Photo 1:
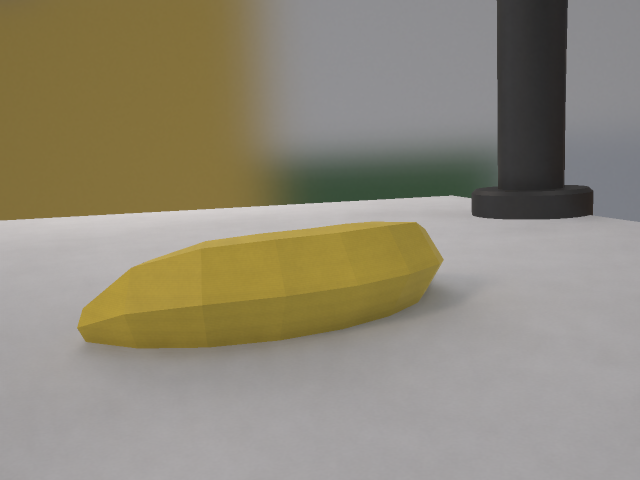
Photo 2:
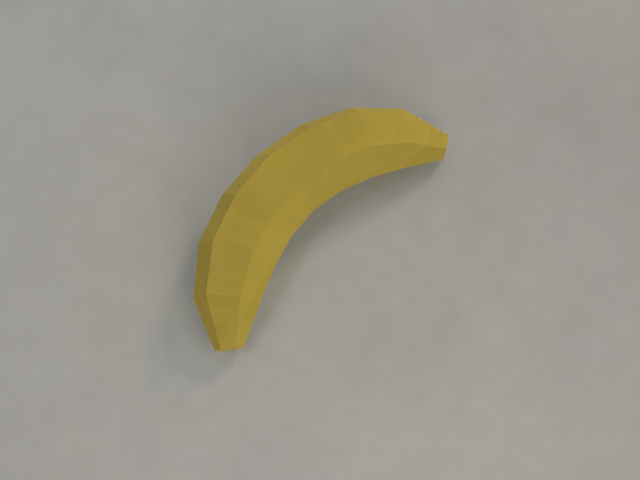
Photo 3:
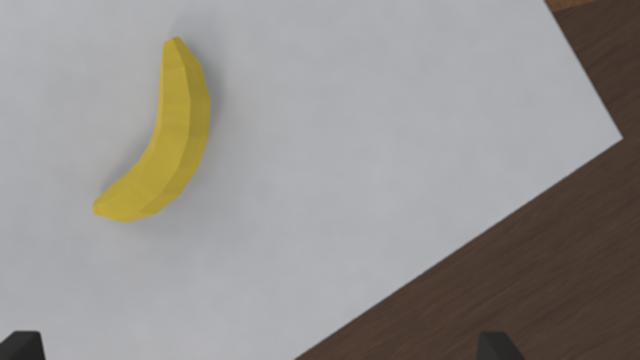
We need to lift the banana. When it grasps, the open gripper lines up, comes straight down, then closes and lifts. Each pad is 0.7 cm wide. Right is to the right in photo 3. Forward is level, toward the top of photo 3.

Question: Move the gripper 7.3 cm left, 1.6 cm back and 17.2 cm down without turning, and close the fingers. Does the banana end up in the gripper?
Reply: No
